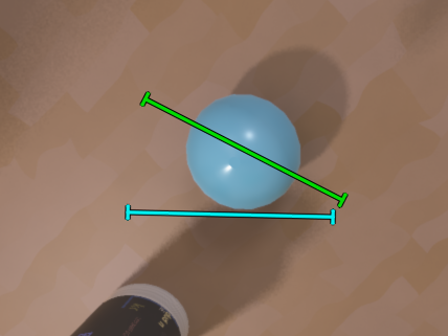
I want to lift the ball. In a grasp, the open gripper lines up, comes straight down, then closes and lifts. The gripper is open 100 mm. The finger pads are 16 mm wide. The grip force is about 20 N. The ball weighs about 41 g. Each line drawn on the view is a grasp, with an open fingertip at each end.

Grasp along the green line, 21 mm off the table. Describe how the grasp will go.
It's held firmly, and lifts cleanly.
